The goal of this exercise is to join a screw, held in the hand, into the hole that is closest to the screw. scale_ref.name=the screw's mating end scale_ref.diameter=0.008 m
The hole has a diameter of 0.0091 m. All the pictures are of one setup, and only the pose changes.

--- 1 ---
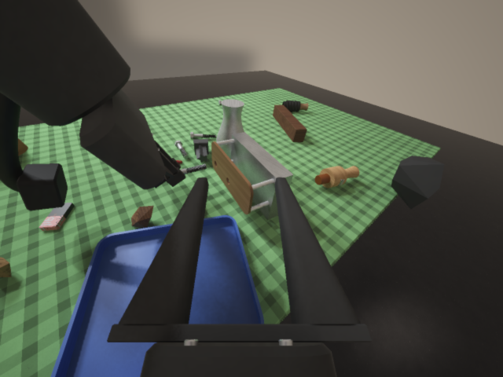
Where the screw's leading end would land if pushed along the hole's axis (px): x=215, y=164
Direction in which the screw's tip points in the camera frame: [0.87, -0.27, 0.41]

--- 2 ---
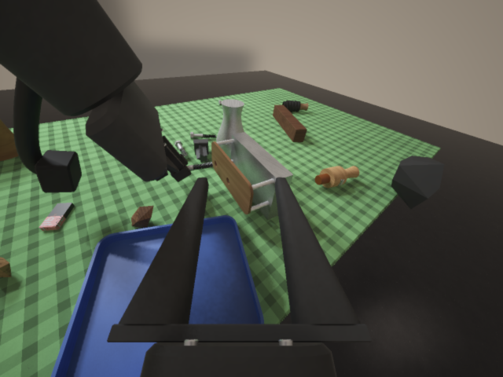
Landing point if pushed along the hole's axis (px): x=215, y=163
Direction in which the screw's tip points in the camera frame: [0.92, -0.20, 0.34]

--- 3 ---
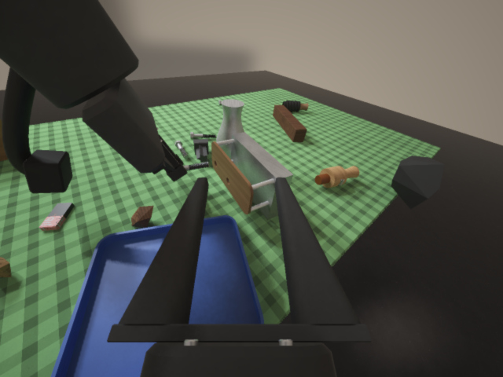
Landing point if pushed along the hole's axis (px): x=215, y=162
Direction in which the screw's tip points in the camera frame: [0.89, -0.21, 0.39]

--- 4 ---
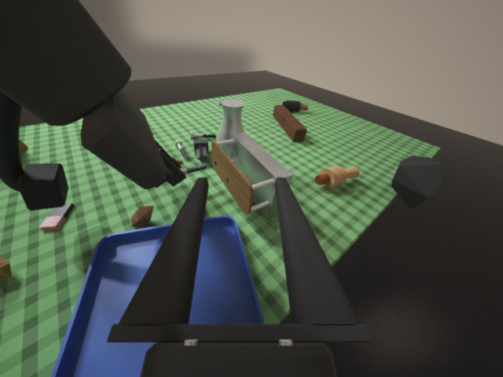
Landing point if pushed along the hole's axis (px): x=215, y=164
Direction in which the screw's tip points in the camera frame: [0.87, -0.27, 0.41]

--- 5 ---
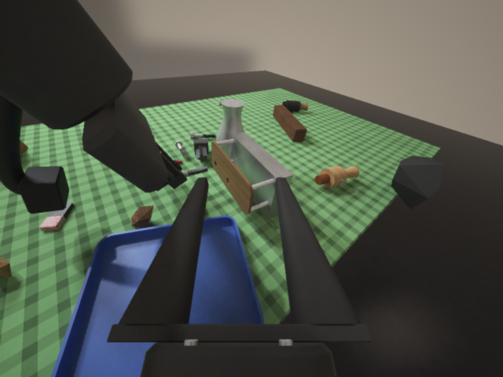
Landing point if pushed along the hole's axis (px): x=216, y=166
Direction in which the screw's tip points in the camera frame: [0.87, -0.25, 0.43]

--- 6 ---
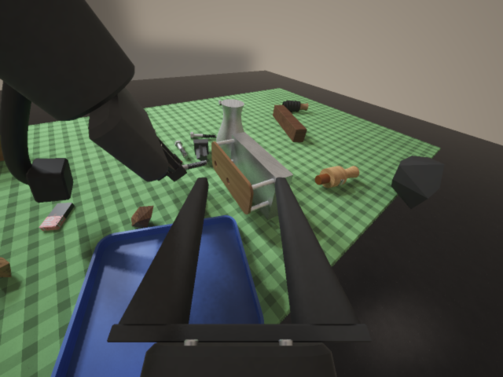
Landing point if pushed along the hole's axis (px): x=213, y=161
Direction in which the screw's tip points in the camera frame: [0.88, -0.26, 0.40]
